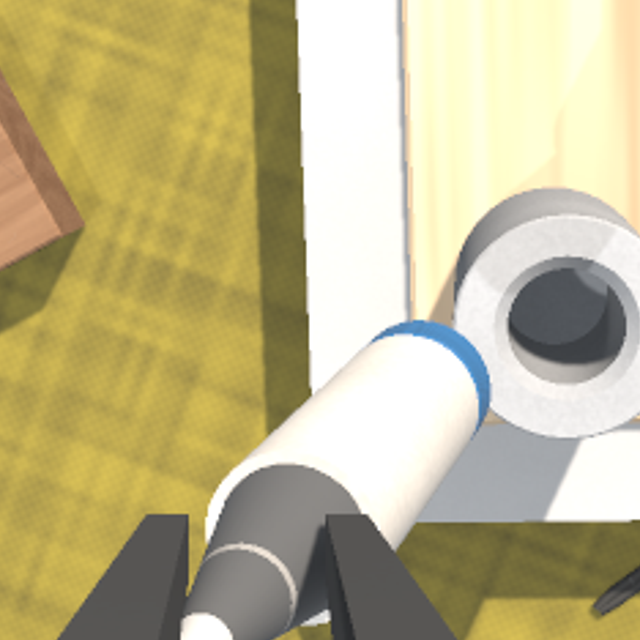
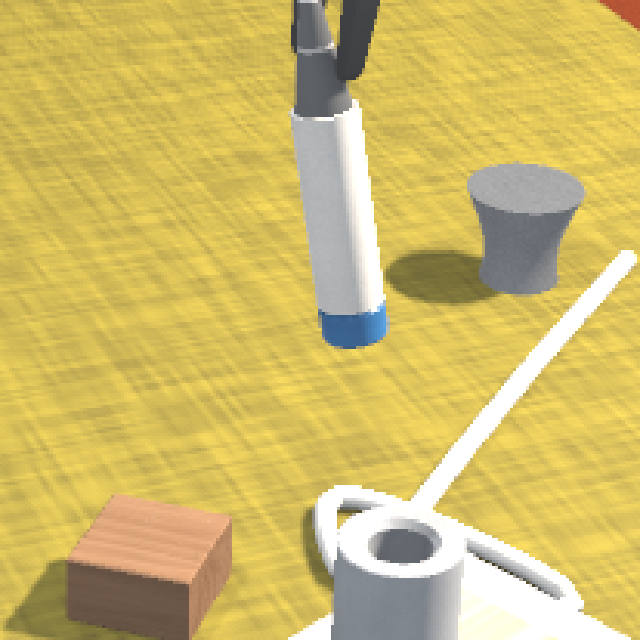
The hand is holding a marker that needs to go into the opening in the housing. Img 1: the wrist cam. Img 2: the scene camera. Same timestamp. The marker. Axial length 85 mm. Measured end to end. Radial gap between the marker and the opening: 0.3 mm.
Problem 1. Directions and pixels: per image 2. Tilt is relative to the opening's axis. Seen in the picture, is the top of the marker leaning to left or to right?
left
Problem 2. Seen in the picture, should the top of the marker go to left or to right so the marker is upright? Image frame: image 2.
right
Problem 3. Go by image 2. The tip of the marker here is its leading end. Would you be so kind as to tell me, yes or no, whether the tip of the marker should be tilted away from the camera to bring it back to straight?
Yes
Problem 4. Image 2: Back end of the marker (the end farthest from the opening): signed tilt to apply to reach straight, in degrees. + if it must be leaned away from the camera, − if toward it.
-4°
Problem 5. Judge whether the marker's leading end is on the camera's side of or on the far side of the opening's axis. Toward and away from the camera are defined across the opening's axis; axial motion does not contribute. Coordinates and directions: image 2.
far side
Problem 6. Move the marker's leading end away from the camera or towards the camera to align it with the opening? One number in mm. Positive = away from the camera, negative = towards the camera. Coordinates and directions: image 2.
-12.5
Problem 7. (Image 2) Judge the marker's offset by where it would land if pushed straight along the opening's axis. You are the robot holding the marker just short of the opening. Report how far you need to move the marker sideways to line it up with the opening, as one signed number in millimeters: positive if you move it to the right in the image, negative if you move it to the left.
+12.8 mm
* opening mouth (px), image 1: (567, 328)
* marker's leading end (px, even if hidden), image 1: (423, 386)
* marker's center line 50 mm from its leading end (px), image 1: (303, 526)
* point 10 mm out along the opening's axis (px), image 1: (571, 340)
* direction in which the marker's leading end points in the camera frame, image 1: [0.28, -0.20, 0.94]
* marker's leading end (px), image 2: (356, 336)
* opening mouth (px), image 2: (400, 540)
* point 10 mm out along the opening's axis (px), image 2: (403, 503)
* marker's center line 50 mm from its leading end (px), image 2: (326, 123)
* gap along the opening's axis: 45.6 mm
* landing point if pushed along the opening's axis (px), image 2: (347, 508)
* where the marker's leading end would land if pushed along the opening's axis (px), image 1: (431, 323)
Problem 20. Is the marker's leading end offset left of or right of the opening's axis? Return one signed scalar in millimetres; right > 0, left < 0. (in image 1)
-17.8
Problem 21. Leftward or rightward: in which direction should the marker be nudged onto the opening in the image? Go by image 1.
Rightward
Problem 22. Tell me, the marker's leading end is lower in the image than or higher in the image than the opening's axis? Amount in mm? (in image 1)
higher, 0.4 mm
